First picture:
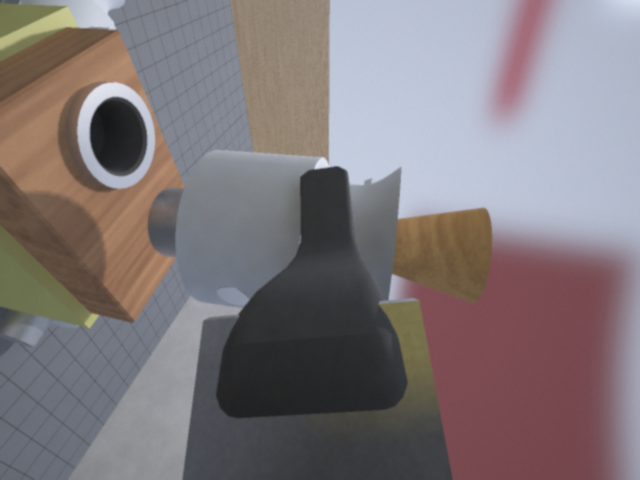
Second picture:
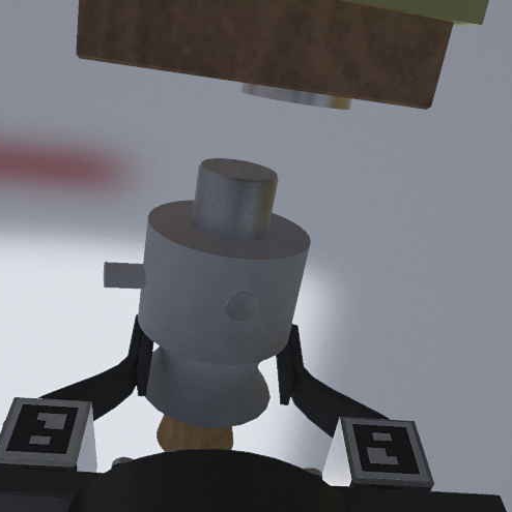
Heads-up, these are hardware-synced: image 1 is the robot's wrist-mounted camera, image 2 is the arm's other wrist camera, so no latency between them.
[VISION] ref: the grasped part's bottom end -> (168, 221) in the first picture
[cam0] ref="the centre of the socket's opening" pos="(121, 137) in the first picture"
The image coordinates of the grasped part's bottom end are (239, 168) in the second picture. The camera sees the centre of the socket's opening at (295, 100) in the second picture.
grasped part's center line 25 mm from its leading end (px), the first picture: (250, 230)
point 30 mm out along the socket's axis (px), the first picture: (215, 149)
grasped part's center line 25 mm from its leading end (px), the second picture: (224, 260)
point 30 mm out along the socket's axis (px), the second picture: (275, 208)
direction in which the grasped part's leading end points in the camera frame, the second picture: [0.15, -0.90, -0.41]
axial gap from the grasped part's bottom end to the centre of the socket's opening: 17.2 mm
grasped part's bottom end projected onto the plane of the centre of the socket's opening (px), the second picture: (250, 97)
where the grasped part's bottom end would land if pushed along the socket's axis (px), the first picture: (117, 213)
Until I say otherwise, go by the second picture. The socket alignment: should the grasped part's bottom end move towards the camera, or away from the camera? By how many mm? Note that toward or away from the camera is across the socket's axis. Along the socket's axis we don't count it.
away, 18.9 mm
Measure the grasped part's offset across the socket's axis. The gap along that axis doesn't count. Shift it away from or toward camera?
Away
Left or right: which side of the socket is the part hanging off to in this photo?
left
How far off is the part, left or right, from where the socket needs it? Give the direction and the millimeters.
11.2 mm left
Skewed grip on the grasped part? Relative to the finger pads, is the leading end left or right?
right
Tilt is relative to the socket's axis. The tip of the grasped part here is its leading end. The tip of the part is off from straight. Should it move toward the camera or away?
away
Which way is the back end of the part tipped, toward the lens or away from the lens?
Away from the lens
